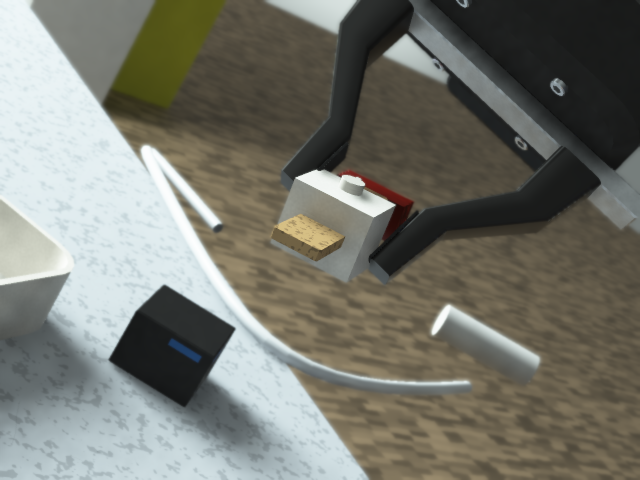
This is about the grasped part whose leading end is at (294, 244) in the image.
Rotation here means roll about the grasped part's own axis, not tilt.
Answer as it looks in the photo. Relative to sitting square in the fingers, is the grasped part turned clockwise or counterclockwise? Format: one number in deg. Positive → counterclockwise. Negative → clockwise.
18
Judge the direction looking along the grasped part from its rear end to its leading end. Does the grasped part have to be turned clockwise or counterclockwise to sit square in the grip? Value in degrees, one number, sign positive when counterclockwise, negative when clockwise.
18
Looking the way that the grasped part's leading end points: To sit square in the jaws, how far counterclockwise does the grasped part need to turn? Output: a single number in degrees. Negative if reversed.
18
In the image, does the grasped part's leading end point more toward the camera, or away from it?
toward
